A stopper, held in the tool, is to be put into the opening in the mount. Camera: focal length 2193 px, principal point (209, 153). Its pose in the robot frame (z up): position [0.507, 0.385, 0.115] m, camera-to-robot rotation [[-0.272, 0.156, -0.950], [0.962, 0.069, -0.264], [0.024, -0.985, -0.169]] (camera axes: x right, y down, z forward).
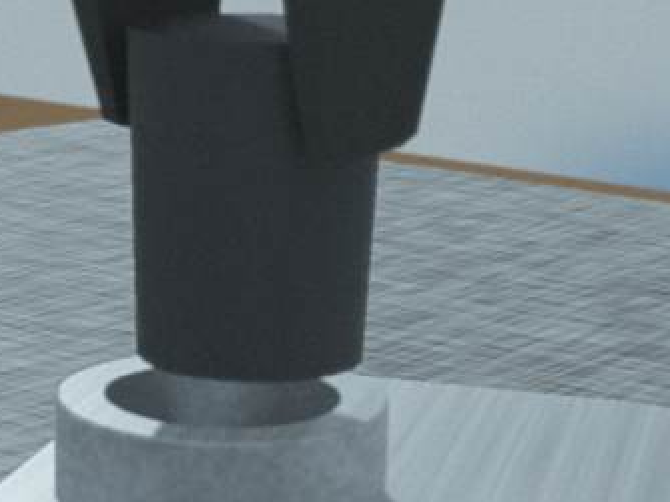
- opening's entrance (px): (222, 393)
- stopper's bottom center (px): (249, 352)
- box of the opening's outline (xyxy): [102, 362, 341, 428]
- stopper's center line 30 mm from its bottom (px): (257, 64)
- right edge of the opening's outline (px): (341, 397)
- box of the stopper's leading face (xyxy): [136, 324, 362, 383]
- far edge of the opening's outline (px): (223, 362)
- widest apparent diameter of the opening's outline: 239 px
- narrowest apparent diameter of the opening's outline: 66 px
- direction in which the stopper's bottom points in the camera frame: [-0.02, 0.99, 0.17]
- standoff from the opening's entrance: 6 mm
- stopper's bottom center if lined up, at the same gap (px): (223, 336)
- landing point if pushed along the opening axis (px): (247, 411)

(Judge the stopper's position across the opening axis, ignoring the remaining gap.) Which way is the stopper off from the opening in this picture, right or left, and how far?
Right, 3 mm

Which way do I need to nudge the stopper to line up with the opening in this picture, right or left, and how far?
Left, 3 mm

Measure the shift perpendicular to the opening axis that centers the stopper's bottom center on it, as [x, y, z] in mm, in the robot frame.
[-5.5, -4.3, 0.0]

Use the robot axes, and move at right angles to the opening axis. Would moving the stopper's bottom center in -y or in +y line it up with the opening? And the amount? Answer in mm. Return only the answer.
-y, 4 mm

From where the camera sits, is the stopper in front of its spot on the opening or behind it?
in front

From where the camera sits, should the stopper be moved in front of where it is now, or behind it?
behind

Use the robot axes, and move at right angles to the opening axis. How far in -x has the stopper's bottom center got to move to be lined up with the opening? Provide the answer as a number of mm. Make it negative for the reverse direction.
5

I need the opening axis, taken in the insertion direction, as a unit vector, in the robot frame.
[0.00, 0.00, -1.00]
